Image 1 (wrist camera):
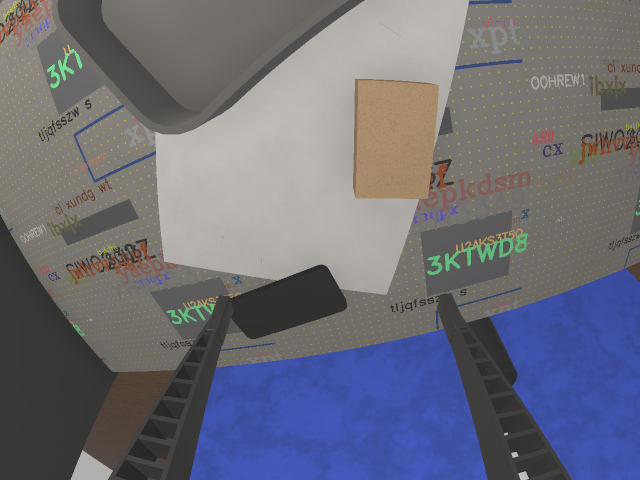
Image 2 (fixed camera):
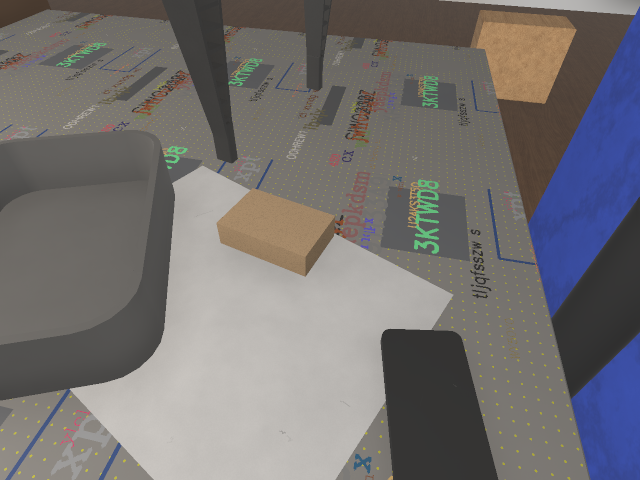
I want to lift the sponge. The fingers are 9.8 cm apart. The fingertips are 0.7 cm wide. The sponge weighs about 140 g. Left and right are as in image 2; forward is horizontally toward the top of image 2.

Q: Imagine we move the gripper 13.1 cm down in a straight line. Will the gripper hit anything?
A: No.
